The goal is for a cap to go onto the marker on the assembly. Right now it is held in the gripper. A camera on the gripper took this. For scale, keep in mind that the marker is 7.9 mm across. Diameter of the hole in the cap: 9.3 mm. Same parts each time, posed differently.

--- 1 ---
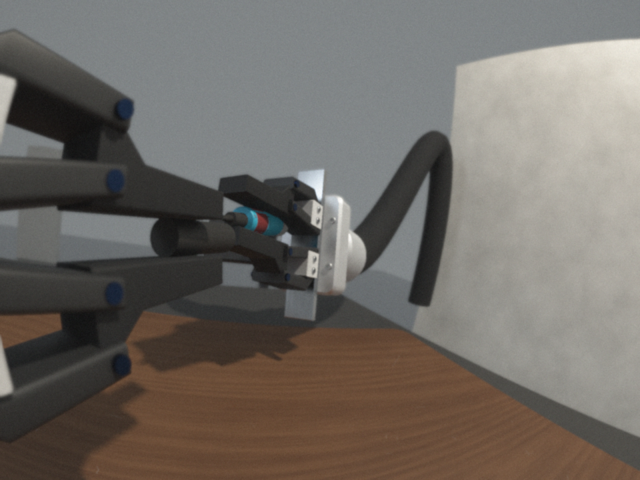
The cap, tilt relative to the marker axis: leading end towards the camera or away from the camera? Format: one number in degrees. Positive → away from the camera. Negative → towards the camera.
0
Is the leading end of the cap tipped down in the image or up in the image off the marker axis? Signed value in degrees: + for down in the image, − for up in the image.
0
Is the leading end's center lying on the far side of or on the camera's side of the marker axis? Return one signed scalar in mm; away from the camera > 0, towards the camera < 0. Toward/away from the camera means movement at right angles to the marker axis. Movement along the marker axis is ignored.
-10.5
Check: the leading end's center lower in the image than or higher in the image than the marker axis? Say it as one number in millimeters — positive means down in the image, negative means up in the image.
8.6
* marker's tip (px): (221, 217)
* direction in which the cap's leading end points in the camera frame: [0.20, 0.00, 0.98]

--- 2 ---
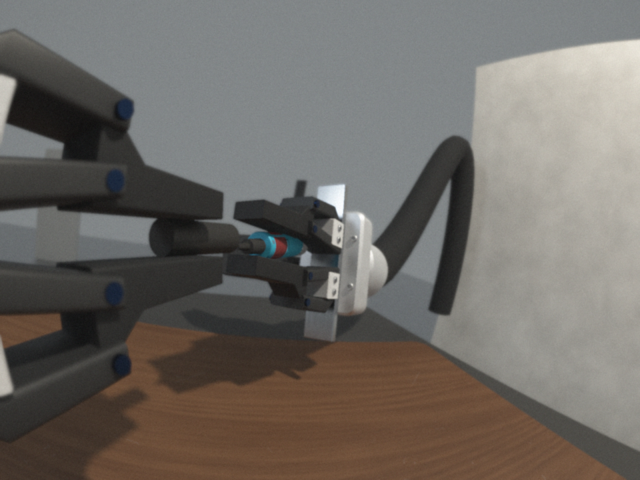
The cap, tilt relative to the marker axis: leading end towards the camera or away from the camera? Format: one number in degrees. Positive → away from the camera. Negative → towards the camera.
-2
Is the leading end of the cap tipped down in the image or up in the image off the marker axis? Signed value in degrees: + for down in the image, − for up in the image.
0
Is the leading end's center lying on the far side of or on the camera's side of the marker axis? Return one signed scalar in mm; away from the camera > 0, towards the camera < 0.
-2.8
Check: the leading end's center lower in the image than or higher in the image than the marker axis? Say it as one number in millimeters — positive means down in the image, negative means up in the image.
-3.6
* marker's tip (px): (237, 247)
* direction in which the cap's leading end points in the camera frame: [0.30, 0.01, 0.96]

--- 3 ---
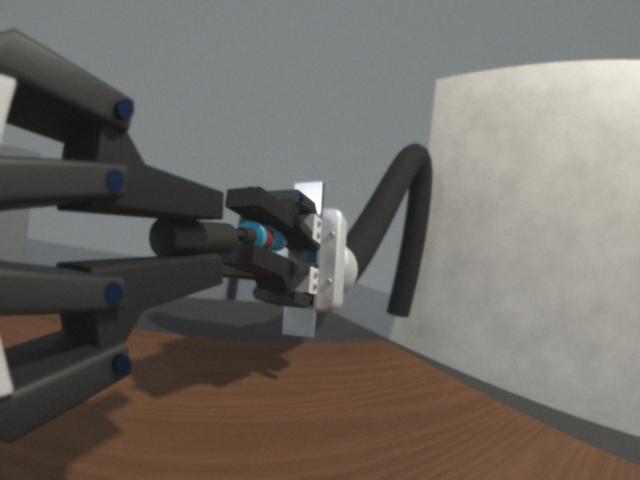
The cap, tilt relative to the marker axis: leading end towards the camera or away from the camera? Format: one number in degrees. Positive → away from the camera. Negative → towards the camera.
-10
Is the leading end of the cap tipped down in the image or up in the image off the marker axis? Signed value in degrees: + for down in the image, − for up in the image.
-3
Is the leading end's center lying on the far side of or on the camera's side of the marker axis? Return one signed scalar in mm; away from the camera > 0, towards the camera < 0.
0.6
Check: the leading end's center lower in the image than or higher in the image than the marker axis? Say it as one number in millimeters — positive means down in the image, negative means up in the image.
2.1
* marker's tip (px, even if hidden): (234, 233)
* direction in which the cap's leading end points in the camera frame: [0.26, 0.00, 0.97]

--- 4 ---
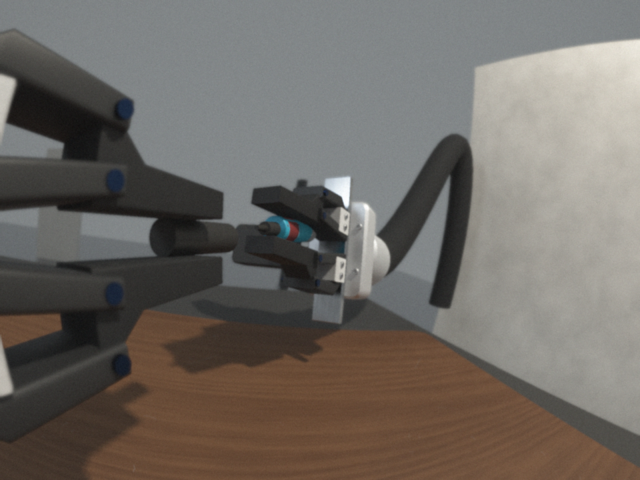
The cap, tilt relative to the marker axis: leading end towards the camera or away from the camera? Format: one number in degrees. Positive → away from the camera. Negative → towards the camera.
0
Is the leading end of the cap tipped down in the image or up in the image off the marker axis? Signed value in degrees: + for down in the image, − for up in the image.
0
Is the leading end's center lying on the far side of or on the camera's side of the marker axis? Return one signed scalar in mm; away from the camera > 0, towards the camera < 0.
-0.5
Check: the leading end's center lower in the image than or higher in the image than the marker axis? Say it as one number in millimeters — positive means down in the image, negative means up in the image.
5.1
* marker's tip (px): (256, 227)
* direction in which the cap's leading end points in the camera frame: [0.26, 0.00, 0.97]

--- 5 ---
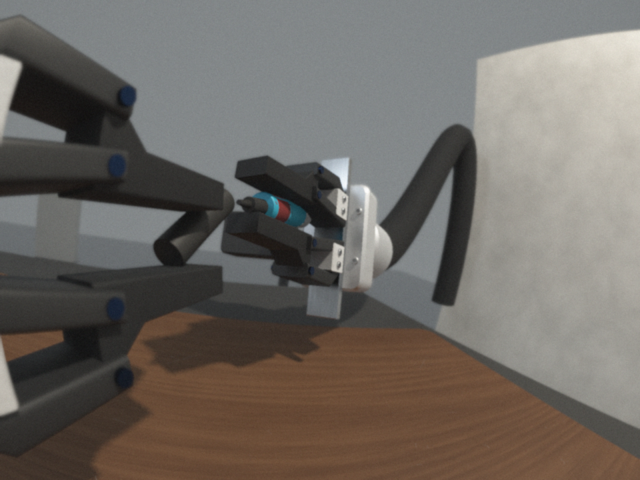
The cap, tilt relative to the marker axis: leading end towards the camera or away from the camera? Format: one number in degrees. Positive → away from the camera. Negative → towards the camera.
9
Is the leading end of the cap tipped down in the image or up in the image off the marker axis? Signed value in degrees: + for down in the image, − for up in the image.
-32
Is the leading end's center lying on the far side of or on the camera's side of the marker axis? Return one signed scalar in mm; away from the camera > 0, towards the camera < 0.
2.4
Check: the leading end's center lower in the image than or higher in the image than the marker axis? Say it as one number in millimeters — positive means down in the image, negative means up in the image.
0.7
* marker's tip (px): (238, 202)
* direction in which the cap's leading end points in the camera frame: [0.21, -0.55, 0.81]
